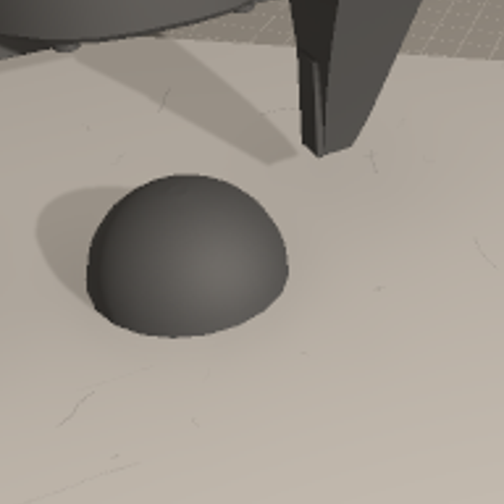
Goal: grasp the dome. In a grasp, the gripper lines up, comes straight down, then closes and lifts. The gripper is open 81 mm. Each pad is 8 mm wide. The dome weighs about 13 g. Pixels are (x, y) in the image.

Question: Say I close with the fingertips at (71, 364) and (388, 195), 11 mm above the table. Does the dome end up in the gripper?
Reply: No
